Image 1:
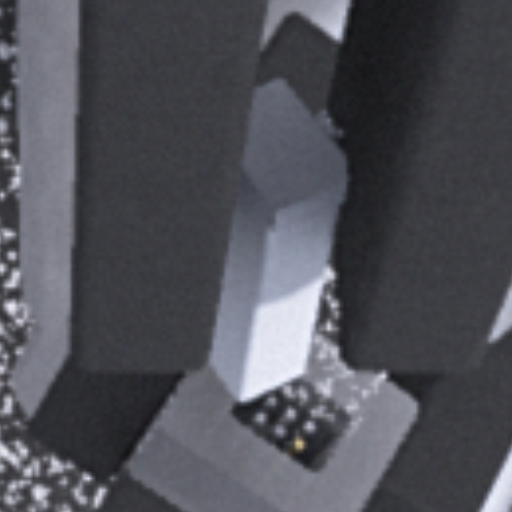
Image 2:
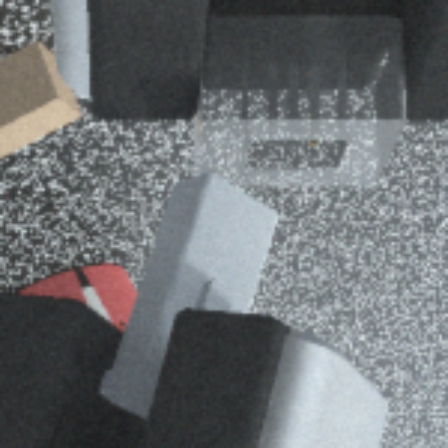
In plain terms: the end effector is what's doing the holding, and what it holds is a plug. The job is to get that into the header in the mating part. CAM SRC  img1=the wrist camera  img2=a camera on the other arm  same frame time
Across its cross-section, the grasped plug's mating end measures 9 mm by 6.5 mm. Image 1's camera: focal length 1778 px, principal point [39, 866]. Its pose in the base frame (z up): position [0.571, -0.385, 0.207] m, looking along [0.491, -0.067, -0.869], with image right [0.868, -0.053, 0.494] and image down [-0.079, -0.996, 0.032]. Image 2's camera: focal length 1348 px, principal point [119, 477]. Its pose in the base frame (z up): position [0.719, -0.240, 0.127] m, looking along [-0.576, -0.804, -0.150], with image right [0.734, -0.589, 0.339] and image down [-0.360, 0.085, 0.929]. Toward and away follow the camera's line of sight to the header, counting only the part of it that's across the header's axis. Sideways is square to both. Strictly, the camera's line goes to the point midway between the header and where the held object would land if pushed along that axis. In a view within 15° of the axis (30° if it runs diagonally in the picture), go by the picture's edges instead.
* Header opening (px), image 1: [291, 415]
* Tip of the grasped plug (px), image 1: [243, 351]
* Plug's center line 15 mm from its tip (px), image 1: [266, 220]
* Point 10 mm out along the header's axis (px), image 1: [337, 364]
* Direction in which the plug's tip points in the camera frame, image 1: [-0.01, 0.39, 0.92]
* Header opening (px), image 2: [294, 154]
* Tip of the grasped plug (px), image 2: [226, 198]
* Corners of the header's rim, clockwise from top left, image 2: [249, 140], [349, 140], [337, 168], [242, 168]
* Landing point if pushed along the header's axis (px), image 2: [226, 156]
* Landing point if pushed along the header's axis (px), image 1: [226, 373]

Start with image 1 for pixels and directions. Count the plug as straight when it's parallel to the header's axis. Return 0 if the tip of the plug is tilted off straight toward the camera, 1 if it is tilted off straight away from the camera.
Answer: 0

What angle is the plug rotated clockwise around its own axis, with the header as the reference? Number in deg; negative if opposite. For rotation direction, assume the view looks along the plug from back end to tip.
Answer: +32

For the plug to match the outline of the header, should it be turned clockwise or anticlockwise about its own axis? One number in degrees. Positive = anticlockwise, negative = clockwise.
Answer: +32

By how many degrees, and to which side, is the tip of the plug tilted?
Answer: 18° to the right

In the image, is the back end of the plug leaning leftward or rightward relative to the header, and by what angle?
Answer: Leftward, 18°

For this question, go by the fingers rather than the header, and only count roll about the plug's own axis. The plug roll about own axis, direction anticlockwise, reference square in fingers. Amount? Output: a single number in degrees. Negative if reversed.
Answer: +29
